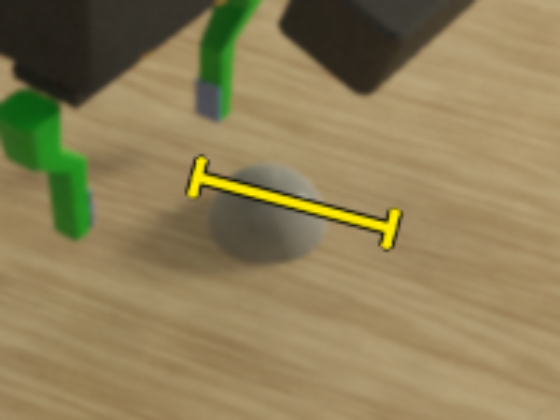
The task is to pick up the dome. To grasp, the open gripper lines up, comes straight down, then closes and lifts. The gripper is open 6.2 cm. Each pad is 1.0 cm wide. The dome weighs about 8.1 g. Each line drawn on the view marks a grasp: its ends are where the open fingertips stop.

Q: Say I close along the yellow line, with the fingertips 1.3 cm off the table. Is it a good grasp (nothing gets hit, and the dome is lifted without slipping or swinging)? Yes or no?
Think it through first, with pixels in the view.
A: Open fingertips: (197, 177) and (390, 228)
Way in: clear.
The fingers overlap it by 0.6 cm from their tips.
They meet a corner or a slope.
That's too steep for friction to hold.
Answer: No
